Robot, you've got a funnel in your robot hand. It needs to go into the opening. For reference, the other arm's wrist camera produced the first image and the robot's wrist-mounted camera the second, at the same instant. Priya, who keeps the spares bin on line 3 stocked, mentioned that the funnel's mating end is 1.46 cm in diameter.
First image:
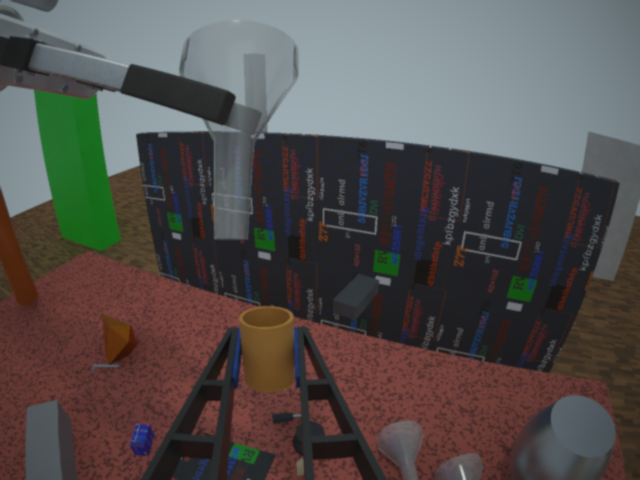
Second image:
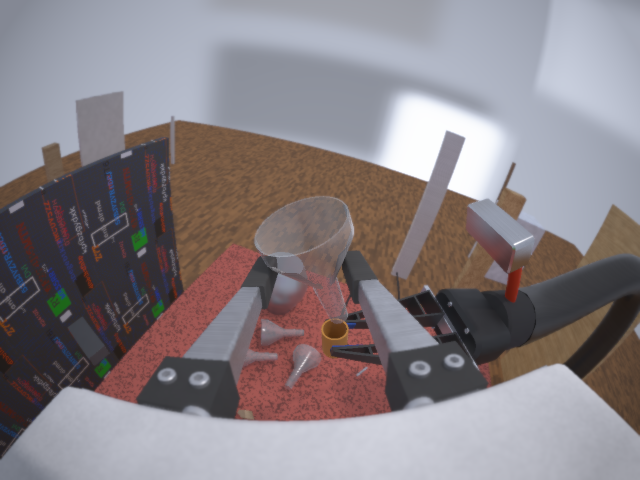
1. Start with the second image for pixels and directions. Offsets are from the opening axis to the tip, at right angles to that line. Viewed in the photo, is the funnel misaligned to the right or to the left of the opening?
Right

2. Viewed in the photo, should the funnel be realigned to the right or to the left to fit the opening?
Left

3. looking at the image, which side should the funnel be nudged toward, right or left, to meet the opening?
left

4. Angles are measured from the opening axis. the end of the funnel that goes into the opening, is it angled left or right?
right

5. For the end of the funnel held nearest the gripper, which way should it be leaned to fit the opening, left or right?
right

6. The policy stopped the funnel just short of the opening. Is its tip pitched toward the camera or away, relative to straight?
Its tip is pitched away from the camera.

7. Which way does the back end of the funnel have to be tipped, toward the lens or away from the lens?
Away from the lens

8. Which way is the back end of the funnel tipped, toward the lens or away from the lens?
Toward the lens

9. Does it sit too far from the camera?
No.

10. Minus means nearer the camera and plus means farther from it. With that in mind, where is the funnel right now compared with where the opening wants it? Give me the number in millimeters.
-10.8 mm
